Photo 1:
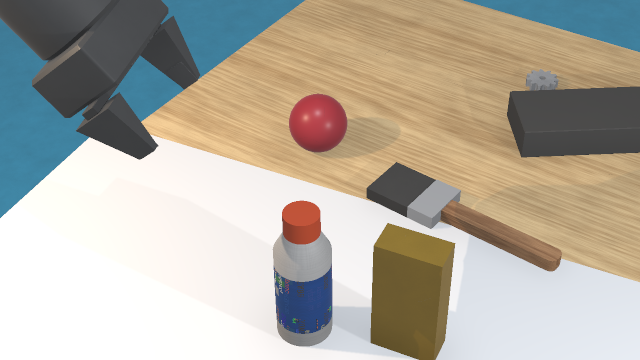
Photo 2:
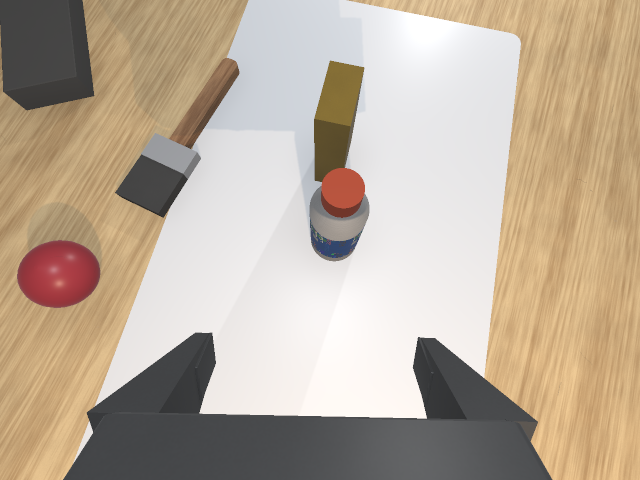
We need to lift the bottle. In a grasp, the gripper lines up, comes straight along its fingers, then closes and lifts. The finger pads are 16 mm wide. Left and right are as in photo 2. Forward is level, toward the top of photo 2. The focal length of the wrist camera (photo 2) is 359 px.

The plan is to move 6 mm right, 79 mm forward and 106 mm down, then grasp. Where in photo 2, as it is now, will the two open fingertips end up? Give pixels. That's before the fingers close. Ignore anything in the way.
(269, 234) and (378, 237)

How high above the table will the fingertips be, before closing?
73 mm

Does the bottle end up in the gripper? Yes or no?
No
